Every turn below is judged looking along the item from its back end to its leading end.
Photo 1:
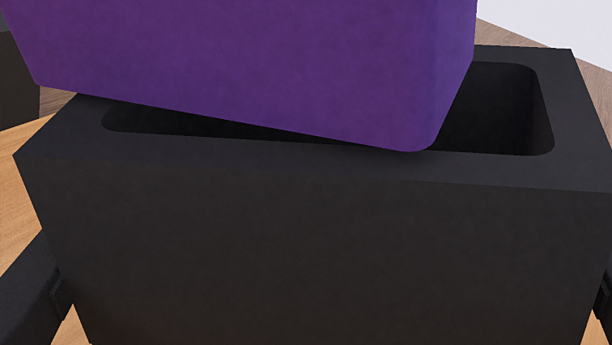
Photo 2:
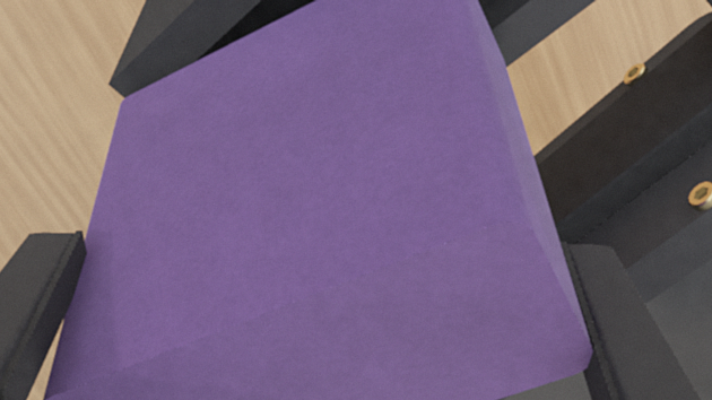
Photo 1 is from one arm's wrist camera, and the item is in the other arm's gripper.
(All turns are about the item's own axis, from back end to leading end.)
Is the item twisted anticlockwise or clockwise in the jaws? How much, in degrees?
28.3° anticlockwise
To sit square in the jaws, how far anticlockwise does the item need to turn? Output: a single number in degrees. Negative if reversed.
-28.3
